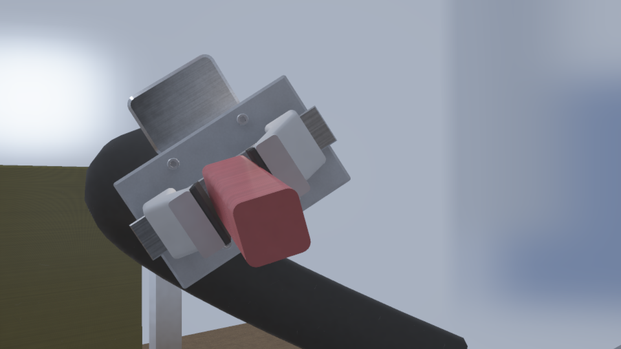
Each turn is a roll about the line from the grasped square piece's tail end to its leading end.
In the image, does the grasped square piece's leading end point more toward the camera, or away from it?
Toward
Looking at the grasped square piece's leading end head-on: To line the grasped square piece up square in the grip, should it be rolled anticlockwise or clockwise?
Anticlockwise
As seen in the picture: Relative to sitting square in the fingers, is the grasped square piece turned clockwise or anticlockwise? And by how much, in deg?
17 degrees clockwise
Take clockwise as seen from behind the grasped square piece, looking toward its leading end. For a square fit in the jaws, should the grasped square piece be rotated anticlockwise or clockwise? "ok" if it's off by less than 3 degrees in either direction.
Clockwise
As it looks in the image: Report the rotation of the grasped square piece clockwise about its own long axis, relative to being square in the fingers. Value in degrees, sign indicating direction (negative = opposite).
17
